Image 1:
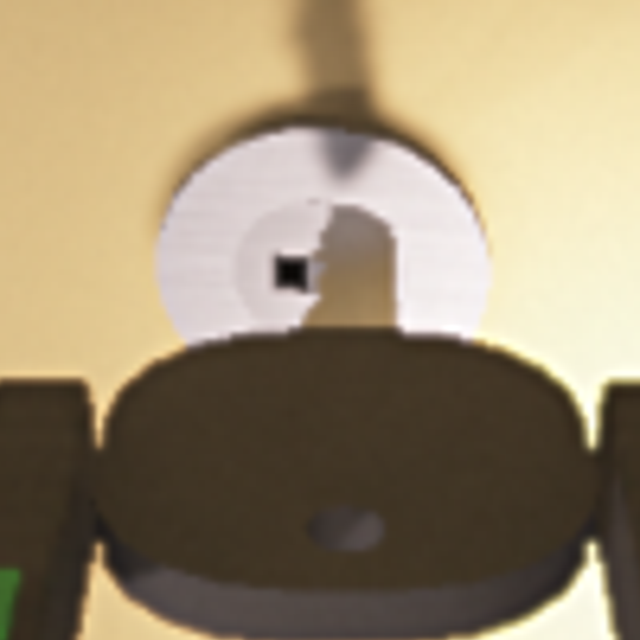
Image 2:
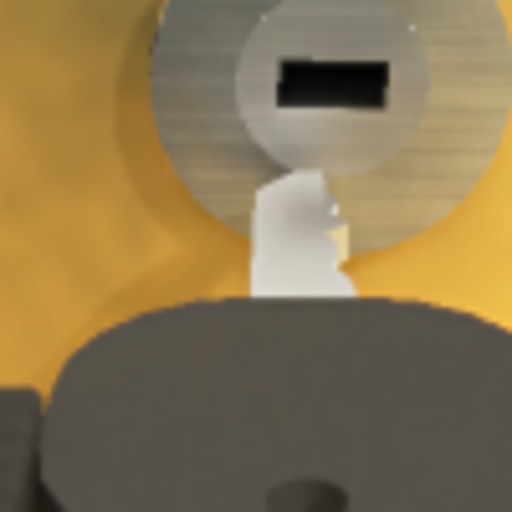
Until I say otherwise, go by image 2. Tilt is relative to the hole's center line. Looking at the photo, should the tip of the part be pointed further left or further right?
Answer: It should be pointed further left.
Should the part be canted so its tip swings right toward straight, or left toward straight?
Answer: Left
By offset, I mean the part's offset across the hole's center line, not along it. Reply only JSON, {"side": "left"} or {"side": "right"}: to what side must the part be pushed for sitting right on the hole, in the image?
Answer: {"side": "right"}
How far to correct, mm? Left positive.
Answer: -2.9 mm
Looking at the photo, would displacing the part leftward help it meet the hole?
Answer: No
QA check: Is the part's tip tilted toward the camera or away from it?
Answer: The tip is tilted 6° toward the camera.
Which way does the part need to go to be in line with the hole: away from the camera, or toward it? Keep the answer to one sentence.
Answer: It needs to go toward the camera.
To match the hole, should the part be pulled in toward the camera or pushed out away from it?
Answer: Pulled in
